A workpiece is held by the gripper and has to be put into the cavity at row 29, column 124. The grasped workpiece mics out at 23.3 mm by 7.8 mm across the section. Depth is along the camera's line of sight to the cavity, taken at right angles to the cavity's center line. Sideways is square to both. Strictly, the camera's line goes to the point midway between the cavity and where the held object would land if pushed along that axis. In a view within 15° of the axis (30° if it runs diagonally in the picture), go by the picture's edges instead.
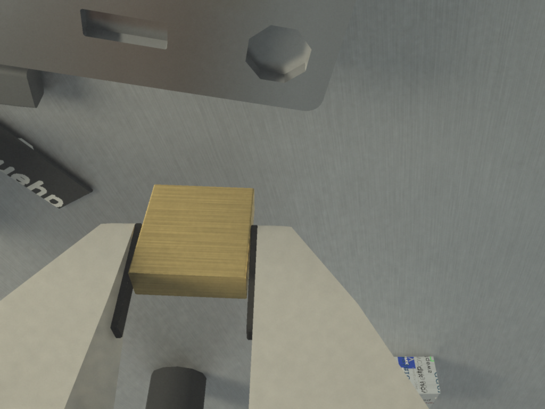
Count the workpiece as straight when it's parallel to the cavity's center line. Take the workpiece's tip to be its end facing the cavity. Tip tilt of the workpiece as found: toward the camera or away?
As found, the tip is tilted 3° away from the camera.
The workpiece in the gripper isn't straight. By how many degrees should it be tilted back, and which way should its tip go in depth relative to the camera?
3°, tip toward the camera
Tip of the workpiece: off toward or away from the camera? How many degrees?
Away, 3°
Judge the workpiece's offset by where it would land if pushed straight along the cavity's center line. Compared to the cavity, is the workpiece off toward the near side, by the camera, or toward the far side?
Toward the far side, 1.8 mm.
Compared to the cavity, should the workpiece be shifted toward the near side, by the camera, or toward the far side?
Toward the near side, 1.8 mm.
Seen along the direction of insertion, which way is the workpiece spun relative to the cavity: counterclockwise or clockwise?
It's spun counterclockwise.
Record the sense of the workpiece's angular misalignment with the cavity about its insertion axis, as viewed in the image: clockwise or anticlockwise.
anticlockwise
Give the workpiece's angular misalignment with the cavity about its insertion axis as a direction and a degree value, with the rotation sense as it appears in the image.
anticlockwise 10 deg
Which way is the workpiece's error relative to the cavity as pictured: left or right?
Right
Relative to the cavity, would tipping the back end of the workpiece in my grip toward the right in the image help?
Yes
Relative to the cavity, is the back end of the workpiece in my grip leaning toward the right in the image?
No
